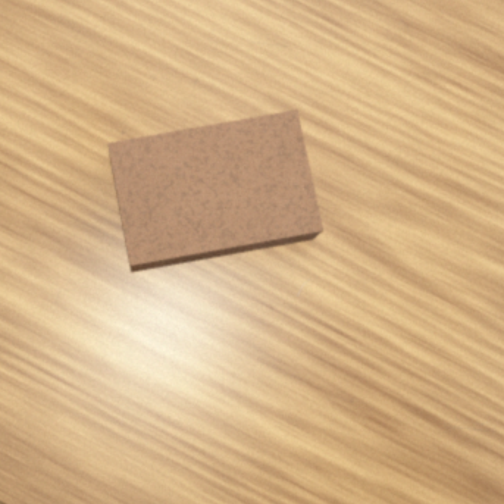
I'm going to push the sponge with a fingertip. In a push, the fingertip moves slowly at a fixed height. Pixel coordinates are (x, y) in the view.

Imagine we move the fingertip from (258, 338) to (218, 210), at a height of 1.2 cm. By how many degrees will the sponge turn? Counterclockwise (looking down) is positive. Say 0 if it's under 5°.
0
